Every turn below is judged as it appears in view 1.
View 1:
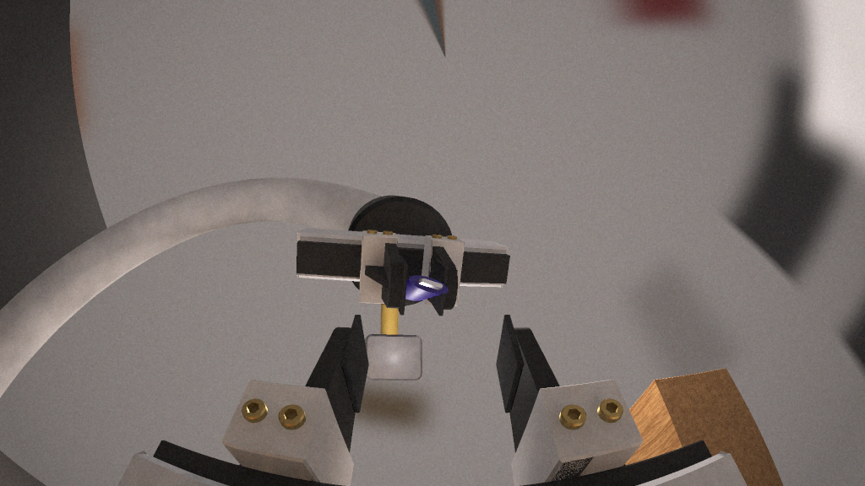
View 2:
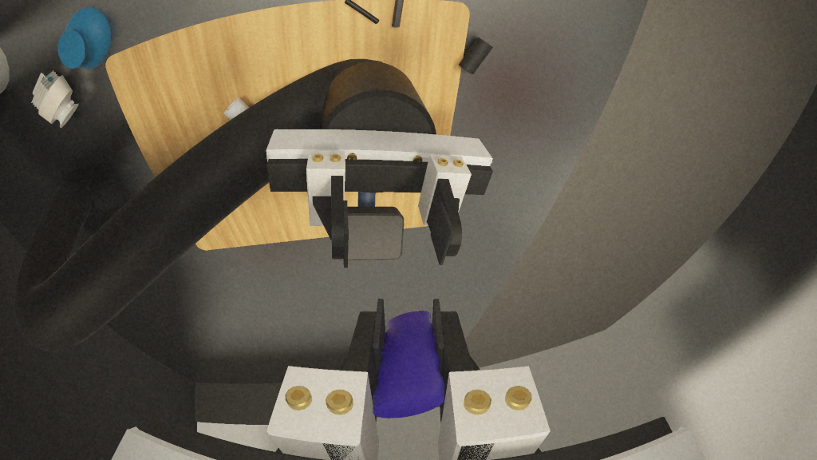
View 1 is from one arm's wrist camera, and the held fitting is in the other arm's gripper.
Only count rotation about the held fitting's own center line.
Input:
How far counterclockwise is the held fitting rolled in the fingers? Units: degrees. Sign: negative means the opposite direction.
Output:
-16
